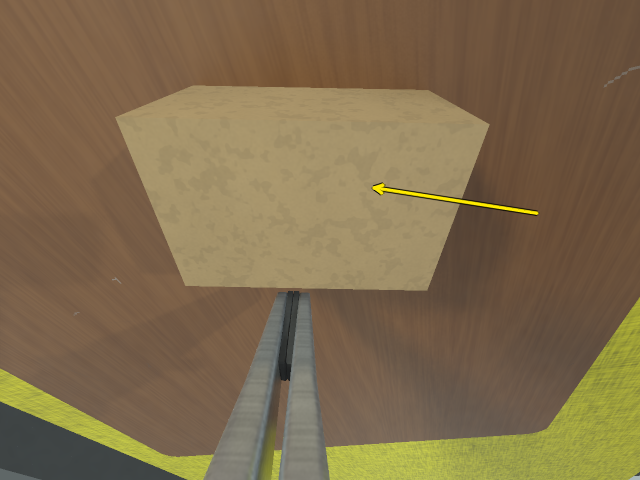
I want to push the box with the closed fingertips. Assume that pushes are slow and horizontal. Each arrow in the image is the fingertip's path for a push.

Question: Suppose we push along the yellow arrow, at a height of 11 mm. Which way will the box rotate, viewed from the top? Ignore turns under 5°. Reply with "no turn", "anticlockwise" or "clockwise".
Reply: no turn
